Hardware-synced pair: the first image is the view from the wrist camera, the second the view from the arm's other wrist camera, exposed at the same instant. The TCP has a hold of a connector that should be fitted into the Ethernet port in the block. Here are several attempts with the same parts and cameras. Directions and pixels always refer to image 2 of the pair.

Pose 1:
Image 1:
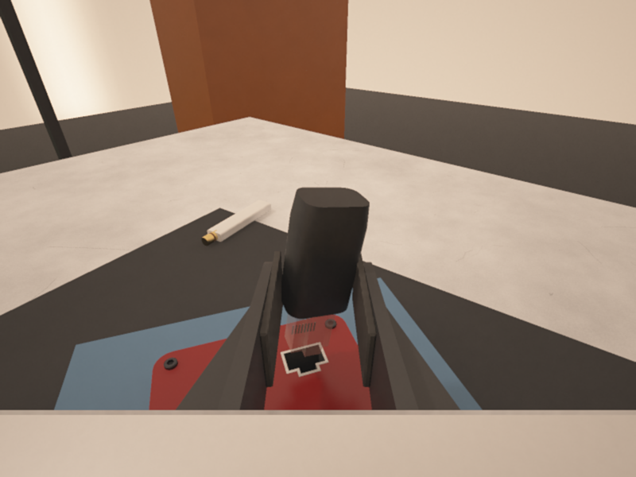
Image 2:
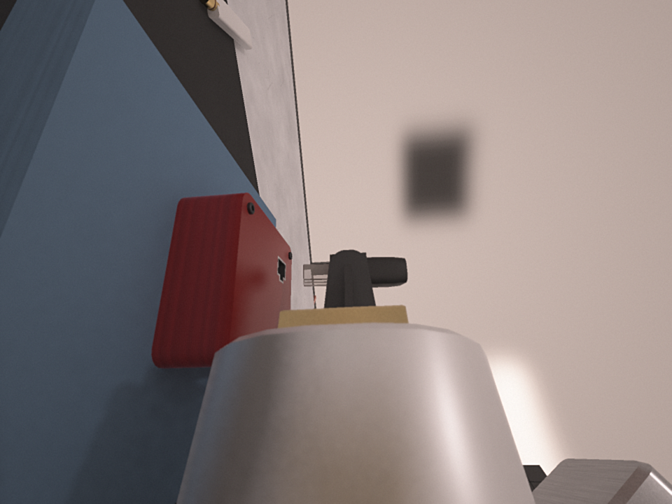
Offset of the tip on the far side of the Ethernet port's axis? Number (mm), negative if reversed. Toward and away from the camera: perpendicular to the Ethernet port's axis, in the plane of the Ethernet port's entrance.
-0.8
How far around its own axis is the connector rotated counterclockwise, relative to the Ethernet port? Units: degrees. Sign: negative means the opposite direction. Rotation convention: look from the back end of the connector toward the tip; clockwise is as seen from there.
3
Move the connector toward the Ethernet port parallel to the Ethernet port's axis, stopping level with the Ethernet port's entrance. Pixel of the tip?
(281, 275)

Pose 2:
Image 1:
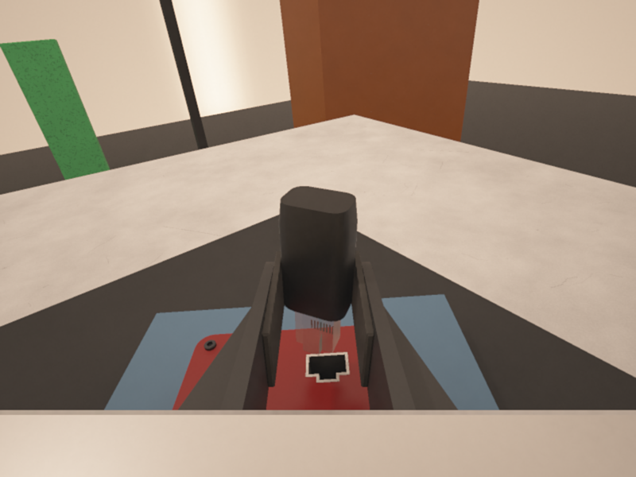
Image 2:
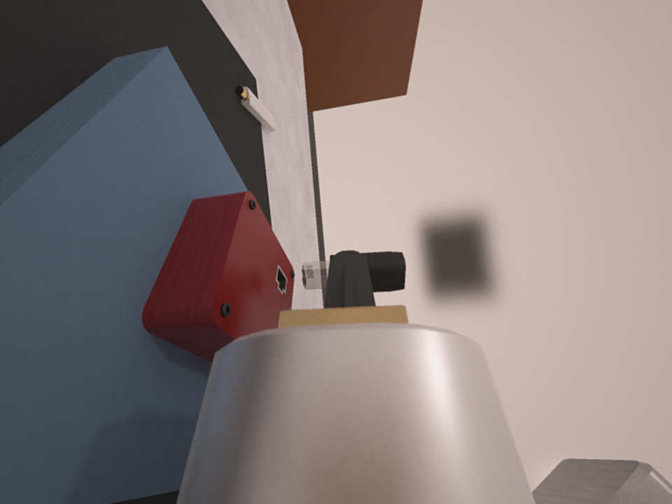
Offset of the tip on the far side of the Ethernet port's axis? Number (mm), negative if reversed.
-1.9
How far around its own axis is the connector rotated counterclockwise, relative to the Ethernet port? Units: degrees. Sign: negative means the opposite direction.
-23
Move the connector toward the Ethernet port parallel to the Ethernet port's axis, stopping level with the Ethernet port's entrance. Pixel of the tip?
(280, 278)

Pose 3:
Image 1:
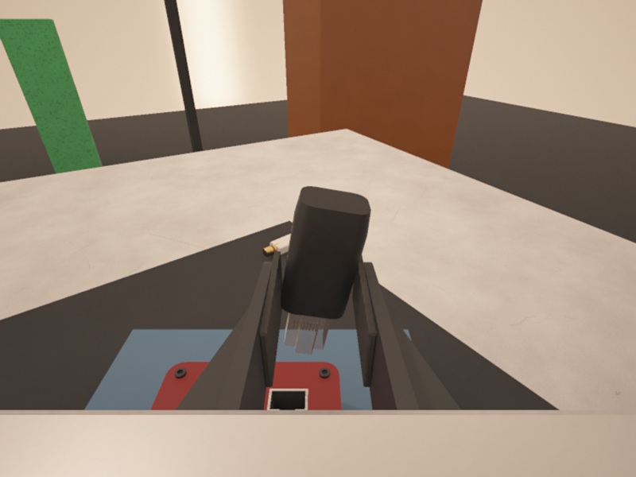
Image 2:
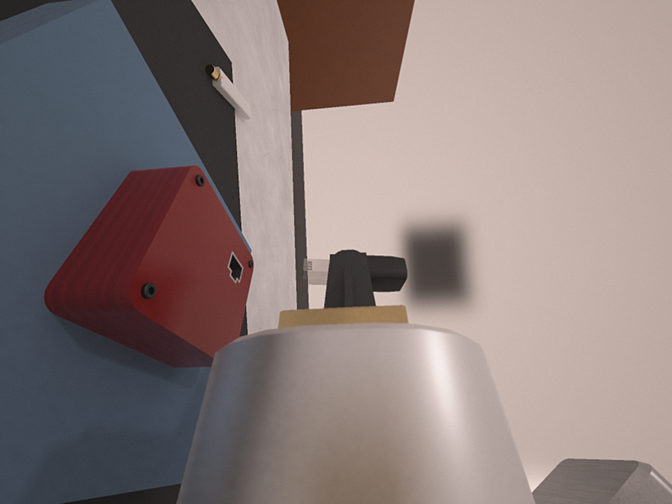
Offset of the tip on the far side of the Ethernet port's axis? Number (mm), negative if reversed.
5.0
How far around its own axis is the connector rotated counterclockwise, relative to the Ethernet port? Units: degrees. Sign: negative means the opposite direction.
0
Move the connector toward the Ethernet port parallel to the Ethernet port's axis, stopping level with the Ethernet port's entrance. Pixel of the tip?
(240, 274)

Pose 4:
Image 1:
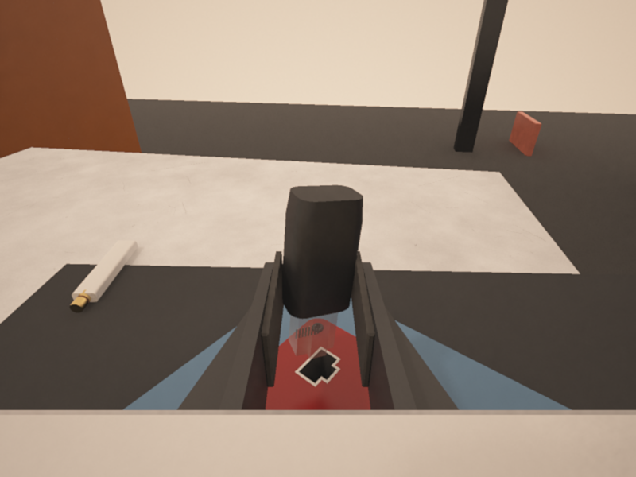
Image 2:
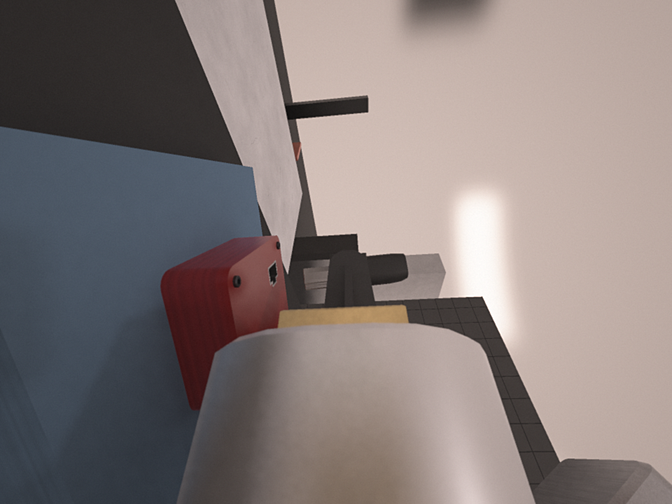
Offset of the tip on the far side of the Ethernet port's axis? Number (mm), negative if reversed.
-4.9
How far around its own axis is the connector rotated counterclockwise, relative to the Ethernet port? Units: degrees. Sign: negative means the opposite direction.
-29
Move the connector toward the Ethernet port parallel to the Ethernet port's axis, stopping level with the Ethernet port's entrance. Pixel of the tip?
(270, 279)
